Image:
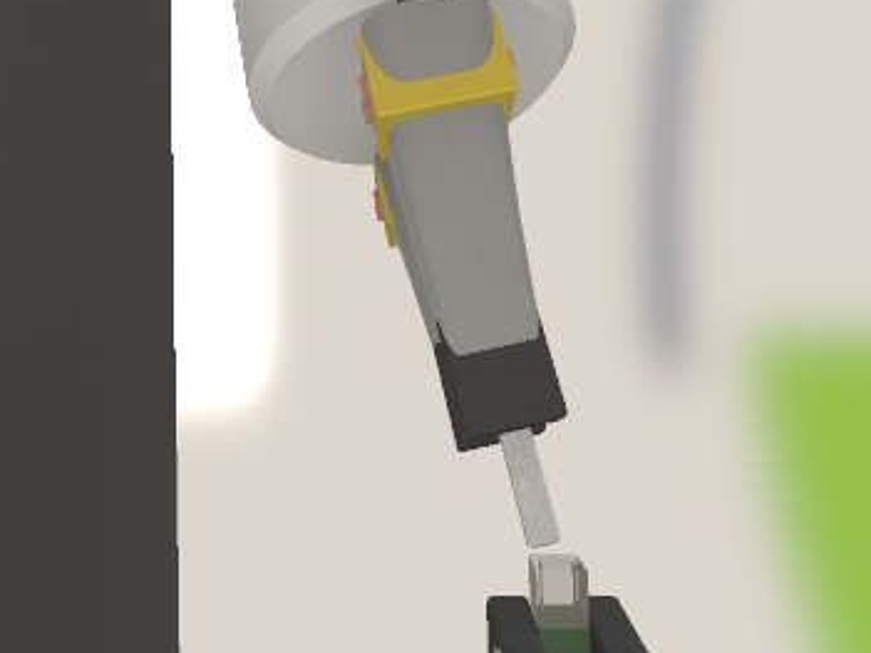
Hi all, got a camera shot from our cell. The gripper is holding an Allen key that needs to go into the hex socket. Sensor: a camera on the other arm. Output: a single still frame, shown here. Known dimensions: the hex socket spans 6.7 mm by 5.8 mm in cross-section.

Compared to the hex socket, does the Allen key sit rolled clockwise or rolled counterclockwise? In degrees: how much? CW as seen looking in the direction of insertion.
Hard to tell from this view: somewhere between 27° clockwise and 4° counterclockwise. I'd look again from closer, or from another side.

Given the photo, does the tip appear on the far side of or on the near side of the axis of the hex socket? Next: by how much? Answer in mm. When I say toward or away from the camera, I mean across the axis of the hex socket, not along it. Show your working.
Tip at (544, 544), hex socket at (557, 563)
Gap along the axis ≈ 3.4 mm
Pushed straight in, it lands at (545, 565)
Its miss has a component of 3.4 px to the near side
Scale that way ≈ 2.05 px/mm
Offset = 3.4 / 2.05 = 1.7 mm
Answer: Near side, 1.7 mm

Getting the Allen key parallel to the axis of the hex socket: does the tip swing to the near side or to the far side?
Far side

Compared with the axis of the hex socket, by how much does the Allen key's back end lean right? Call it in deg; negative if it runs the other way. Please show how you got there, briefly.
Tip at (544, 544)
10 mm back along its center line: (528, 484)
If it were straight, that would be at (543, 484)
The difference has a component of 15.2 px left
At about 5.84 px/mm, that's 15.2 / 5.84 = 2.6 mm
Its back end leans asin(2.6 / 10) = 15° that way, so its tip points right
Answer: -15

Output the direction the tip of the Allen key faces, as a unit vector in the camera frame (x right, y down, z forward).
[0.21, 0.91, -0.36]

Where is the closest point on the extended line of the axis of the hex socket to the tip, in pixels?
(556, 542)
